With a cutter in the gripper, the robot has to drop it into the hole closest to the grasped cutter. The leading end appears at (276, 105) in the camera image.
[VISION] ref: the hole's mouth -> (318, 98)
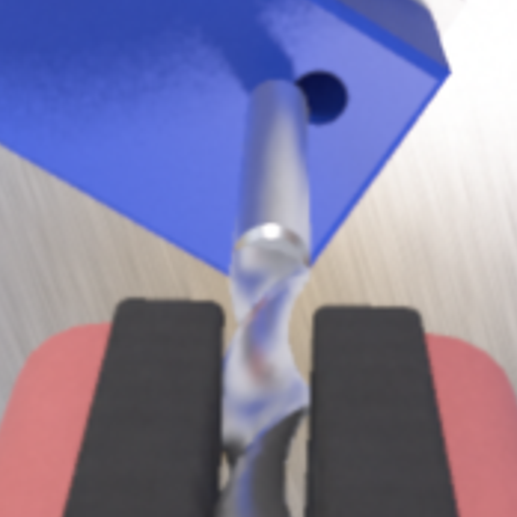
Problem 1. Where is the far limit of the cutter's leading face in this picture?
(277, 128)

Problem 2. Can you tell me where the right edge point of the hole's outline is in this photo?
(348, 97)

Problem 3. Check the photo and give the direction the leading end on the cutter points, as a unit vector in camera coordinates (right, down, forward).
[0.01, -0.28, 0.96]

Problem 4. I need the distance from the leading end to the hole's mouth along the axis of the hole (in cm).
0.6 cm

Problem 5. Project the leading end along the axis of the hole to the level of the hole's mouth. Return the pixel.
(277, 87)

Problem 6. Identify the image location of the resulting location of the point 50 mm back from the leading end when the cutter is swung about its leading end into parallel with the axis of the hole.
(268, 350)

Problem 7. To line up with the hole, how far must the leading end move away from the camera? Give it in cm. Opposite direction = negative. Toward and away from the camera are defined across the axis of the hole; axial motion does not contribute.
0.1
